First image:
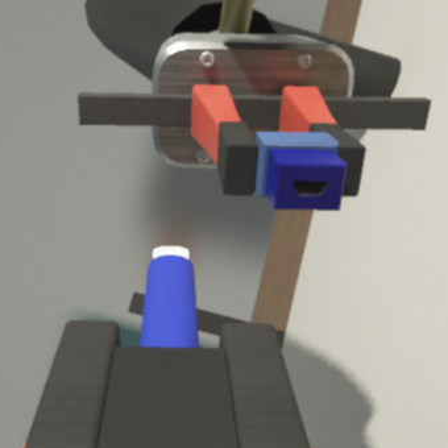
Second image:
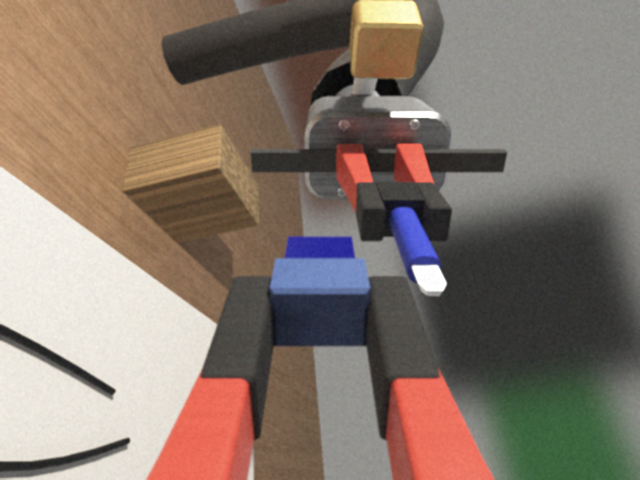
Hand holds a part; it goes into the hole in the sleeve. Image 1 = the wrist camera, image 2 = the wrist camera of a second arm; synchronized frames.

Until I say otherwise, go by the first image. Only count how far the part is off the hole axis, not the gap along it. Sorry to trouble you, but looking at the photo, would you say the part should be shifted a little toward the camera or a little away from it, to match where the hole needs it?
toward

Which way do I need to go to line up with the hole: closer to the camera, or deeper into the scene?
Closer to the camera.

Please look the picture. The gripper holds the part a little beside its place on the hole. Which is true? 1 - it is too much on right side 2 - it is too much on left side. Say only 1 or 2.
2

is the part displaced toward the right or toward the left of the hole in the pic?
toward the left
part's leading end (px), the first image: [171, 250]
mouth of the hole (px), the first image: [309, 188]
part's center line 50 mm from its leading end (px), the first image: [168, 408]
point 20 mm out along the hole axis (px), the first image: [334, 223]
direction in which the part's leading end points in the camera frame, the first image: [0.01, -0.43, 0.90]
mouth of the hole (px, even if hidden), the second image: [319, 255]
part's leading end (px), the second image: [434, 293]
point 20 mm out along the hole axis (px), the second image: [319, 219]
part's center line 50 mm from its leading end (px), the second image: [400, 214]
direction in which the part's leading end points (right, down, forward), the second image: [0.00, 0.45, -0.89]
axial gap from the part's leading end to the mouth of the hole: 3.9 mm
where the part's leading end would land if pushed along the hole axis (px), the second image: [438, 302]
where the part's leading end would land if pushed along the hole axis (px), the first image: [171, 243]

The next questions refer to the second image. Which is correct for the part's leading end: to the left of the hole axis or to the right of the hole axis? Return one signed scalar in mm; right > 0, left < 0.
24.3

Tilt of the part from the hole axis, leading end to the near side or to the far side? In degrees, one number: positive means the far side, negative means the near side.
0

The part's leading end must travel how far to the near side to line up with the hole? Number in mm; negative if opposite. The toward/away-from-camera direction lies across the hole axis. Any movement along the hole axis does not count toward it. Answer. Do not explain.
20.0

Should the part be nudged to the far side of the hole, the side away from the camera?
No
